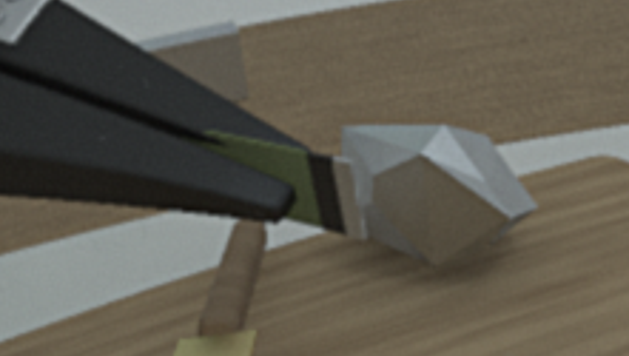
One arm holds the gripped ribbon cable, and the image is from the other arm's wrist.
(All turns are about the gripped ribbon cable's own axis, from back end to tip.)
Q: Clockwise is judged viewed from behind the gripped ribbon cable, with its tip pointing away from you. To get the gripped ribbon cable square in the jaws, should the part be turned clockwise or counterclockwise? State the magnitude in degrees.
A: 15.0° clockwise
